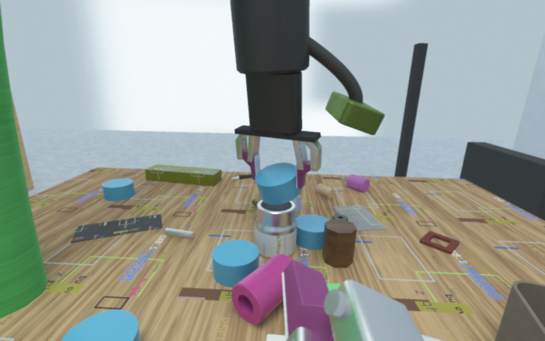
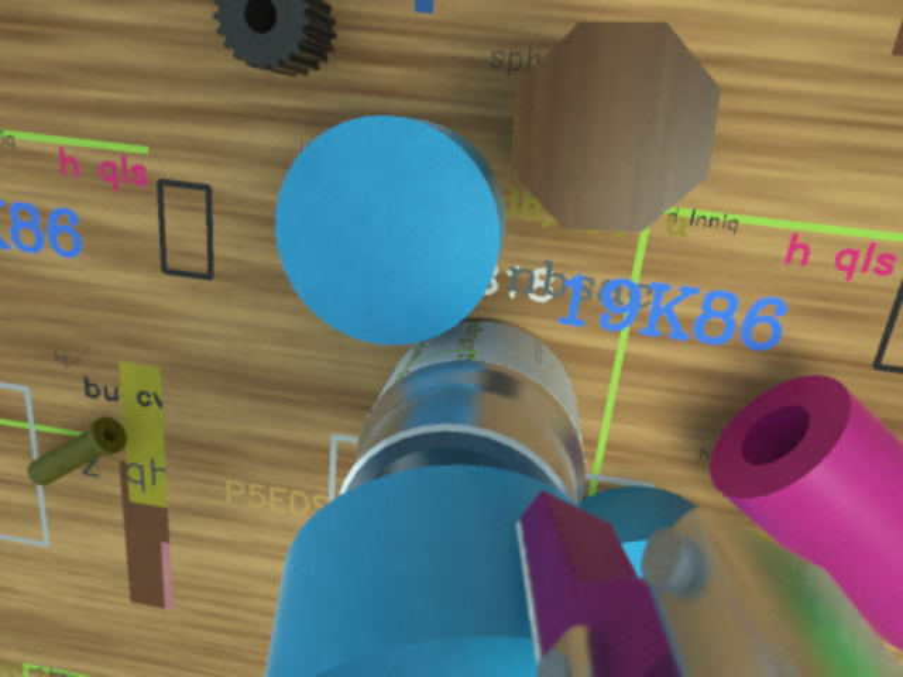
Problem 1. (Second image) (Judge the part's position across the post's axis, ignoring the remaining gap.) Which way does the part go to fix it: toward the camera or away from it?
Away from the camera, 5.1 mm.

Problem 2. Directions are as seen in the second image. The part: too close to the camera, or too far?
Too close

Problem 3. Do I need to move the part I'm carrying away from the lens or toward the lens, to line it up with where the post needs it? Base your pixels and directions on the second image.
I need to move it away from the lens.

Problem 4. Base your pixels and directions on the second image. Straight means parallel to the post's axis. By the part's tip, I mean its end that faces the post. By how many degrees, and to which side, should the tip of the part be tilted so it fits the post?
14° to the right

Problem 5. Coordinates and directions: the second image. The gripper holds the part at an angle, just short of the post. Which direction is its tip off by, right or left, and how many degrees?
Left, 14 degrees

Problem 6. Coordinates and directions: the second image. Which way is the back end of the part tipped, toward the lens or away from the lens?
Away from the lens

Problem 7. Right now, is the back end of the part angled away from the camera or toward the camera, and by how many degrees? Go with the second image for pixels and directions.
Away from the camera, 13 degrees

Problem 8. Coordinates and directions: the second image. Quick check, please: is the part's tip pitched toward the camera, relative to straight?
Yes
